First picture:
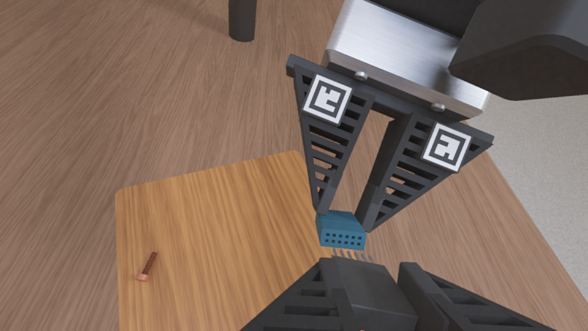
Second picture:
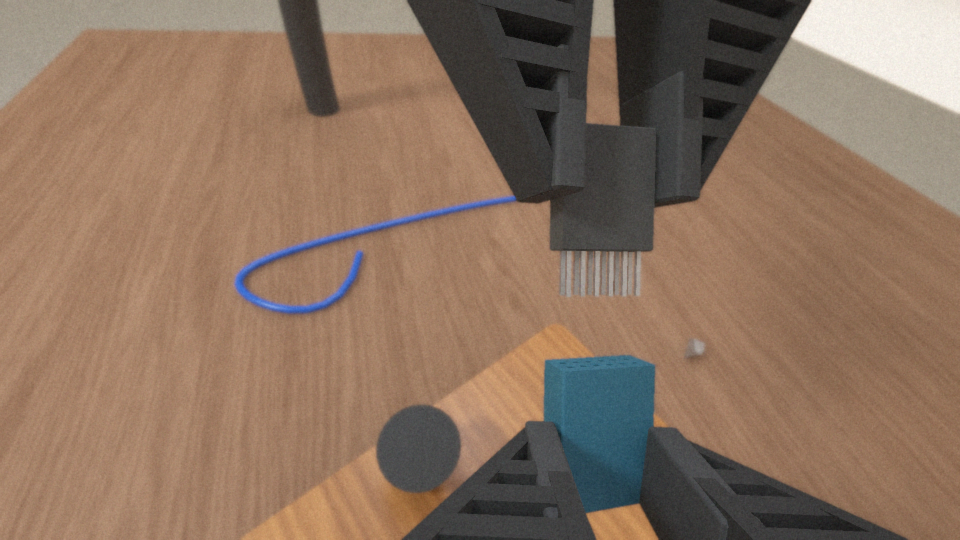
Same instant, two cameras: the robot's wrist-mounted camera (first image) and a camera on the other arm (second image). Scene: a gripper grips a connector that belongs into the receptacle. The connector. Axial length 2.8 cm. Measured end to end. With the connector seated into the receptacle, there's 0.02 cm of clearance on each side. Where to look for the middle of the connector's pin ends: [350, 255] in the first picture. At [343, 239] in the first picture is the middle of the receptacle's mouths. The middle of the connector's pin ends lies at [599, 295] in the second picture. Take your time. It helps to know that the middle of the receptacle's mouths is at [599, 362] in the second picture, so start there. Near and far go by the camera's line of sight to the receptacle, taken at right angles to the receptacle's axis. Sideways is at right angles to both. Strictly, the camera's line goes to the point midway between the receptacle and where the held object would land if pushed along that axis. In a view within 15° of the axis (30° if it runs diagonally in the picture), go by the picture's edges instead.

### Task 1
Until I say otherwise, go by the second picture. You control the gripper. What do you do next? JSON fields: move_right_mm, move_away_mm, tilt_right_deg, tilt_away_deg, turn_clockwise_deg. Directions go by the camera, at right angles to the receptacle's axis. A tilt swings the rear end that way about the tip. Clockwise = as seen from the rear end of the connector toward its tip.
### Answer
{"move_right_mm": 0.2, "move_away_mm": 0.1, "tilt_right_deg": 0, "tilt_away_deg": 0, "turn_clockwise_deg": -5}
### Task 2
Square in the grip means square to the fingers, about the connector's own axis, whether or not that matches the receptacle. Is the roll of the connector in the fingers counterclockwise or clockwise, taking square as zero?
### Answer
clockwise
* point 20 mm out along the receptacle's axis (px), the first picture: [356, 269]
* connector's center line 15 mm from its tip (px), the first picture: [363, 283]
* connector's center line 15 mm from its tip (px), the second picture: [600, 208]
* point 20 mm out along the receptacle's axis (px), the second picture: [601, 248]
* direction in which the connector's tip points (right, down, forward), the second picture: [-0.01, 1.00, 0.03]
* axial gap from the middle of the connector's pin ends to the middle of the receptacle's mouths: 12 mm
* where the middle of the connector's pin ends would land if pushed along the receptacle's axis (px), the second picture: [597, 362]
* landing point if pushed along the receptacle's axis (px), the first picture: [343, 239]
